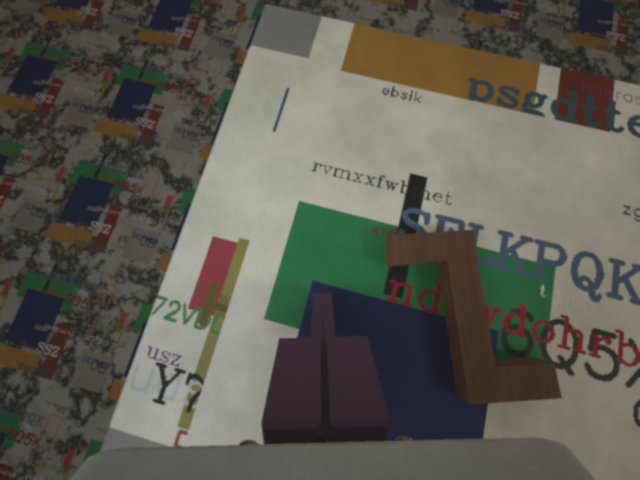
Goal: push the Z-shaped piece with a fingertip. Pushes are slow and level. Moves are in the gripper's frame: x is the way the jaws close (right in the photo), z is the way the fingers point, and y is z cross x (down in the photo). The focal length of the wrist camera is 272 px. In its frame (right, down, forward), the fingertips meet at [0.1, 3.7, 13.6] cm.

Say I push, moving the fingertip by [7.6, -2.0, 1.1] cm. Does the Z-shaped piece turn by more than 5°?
Yes.
